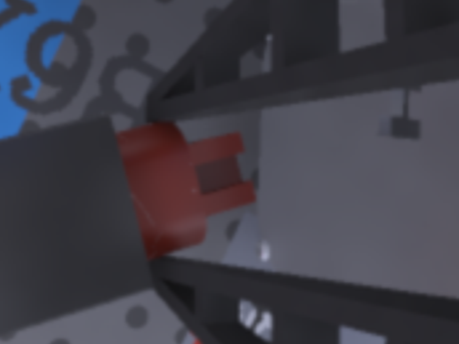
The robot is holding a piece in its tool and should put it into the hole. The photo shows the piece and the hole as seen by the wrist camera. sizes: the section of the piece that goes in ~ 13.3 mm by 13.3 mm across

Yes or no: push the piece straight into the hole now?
No. Swing the piece's back end 12.7 deg toward the top of the picture and 2.7 deg to the far side, pivoting on its tip. Twist it 10.4 deg clockwise, as seen from its back end. Shift the piece 12.2 mm toward the top of the picture and 14.0 mm to the near side. Then slide it straight in.
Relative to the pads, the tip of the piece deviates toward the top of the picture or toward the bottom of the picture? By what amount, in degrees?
Up, 14.5 deg
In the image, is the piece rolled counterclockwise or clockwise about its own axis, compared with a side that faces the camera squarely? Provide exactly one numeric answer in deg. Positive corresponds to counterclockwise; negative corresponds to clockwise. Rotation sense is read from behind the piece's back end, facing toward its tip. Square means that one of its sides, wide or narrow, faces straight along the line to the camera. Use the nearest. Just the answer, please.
-3.8
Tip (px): (233, 168)
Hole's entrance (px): (399, 103)
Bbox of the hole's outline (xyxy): [378, 67, 422, 142]
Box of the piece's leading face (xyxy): [211, 133, 255, 200]
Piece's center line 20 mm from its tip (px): (138, 194)
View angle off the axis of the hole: 53.3 deg
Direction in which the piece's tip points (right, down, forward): [0.92, -0.25, 0.29]
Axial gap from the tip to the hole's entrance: 29.1 mm
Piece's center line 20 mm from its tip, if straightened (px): (133, 170)
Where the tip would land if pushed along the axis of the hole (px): (359, 165)
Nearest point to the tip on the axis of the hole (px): (266, 101)
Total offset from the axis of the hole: 18.5 mm
